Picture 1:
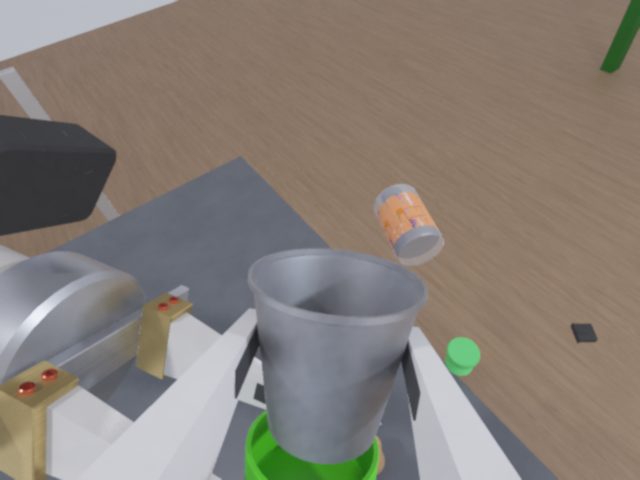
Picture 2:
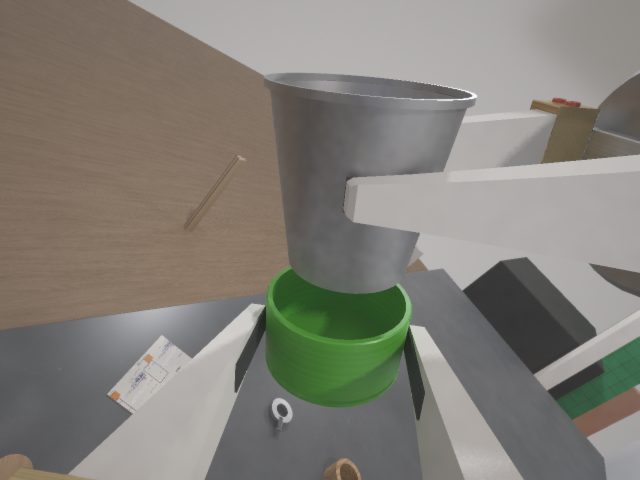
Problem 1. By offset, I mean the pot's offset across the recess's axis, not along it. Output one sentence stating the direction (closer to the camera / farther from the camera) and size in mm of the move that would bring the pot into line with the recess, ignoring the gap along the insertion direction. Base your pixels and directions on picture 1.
Move it 1.9 mm farther from the camera.

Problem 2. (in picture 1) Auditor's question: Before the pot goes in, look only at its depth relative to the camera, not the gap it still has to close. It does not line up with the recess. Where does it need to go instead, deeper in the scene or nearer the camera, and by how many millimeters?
Deeper in the scene, 1.9 mm

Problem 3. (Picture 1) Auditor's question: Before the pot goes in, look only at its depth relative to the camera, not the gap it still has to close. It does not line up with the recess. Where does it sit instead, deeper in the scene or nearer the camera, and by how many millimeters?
Nearer the camera, 1.9 mm

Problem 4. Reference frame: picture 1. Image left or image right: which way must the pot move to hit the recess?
Image left

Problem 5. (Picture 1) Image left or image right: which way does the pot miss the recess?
Image right

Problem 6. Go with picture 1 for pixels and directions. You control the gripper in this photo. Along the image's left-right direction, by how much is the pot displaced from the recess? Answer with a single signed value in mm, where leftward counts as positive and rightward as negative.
-2.7 mm
